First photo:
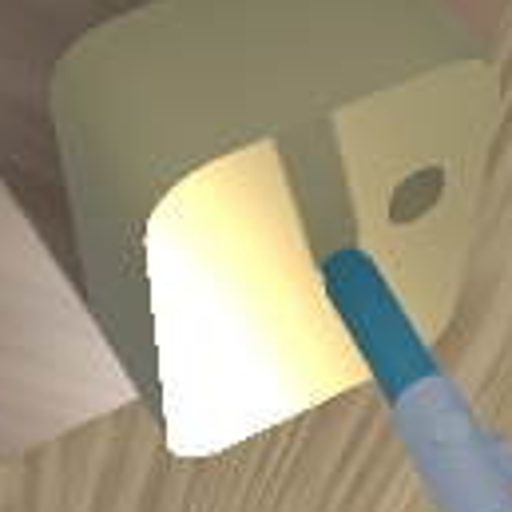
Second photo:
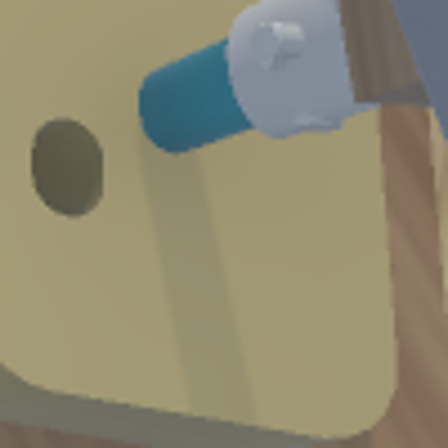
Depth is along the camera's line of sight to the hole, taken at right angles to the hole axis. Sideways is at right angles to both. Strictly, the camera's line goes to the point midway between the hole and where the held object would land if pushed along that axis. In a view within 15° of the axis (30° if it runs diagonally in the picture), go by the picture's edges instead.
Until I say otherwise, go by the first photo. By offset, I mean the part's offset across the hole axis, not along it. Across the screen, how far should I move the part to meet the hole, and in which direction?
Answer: 10.6 mm to the right

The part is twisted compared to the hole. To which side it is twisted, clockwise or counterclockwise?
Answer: Counterclockwise

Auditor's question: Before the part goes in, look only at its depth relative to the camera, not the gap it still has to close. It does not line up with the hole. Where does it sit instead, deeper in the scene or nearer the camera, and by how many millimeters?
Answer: Deeper in the scene, 2.1 mm

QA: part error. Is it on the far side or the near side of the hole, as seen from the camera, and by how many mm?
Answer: Far side, 2.1 mm

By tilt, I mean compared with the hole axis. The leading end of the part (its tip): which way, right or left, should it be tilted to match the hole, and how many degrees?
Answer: Left, 4°

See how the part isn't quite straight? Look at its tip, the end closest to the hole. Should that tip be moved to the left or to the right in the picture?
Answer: Left

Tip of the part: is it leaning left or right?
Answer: Right.

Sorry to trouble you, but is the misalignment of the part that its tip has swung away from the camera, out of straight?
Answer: Yes
